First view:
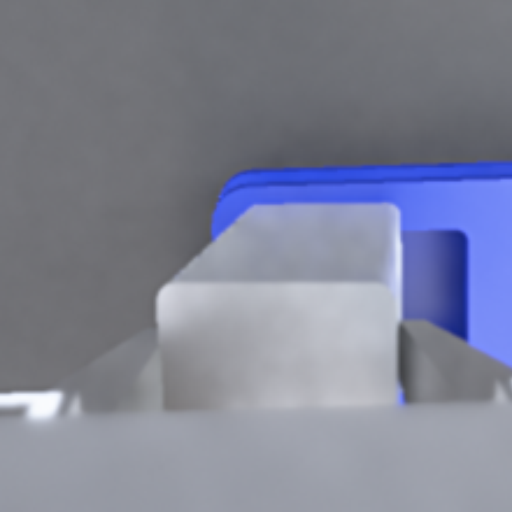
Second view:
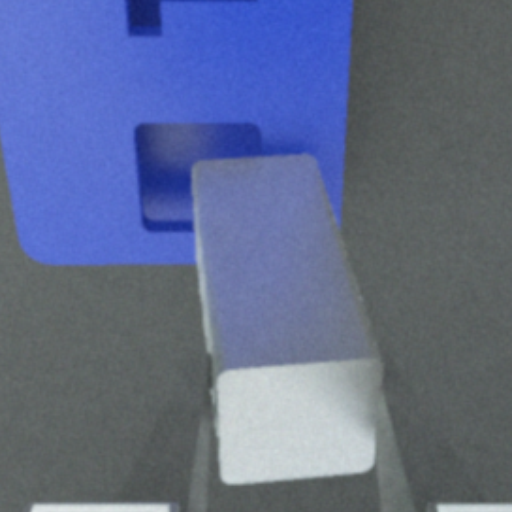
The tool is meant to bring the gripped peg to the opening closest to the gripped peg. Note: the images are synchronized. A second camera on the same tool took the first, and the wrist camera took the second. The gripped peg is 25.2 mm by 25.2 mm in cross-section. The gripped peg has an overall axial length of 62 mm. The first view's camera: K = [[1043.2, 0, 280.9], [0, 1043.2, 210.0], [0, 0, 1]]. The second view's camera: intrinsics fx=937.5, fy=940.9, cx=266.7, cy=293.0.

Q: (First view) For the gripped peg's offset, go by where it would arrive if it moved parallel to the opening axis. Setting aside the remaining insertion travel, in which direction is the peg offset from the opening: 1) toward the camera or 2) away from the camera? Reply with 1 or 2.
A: 1
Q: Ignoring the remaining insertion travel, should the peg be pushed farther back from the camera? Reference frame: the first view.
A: Yes.
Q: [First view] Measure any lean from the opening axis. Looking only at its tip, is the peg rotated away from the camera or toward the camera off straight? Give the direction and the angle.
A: Away from the camera, 4°
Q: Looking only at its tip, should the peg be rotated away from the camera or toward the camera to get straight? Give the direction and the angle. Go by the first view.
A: Toward the camera, 4°
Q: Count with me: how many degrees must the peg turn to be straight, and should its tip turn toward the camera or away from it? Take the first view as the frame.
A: 4 degrees, toward the camera.
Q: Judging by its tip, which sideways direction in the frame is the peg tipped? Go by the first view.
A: Right
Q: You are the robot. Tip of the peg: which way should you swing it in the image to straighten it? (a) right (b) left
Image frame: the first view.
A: b
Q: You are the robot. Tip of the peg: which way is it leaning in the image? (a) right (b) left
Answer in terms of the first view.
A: a
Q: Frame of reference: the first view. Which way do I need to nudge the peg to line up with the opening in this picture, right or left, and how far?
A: Right, 9.7 mm
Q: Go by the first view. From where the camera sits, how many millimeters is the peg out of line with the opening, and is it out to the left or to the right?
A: 9.7 mm, to the left
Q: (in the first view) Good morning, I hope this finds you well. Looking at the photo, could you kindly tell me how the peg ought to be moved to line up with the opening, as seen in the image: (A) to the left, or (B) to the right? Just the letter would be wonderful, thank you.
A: B
